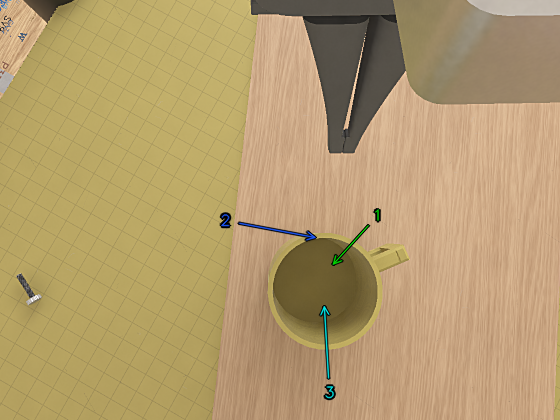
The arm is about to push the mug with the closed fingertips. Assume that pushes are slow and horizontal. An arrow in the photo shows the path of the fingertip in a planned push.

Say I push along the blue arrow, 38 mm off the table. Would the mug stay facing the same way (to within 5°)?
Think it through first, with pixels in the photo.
The push goes from (239, 223) to (314, 237).
In the photo, it goes mostly right.
The center of mass is at (324, 280).
The push's line passes above the center of mass.
Pushing right, above the center of mass, turns it clockwise.
Answer: No.
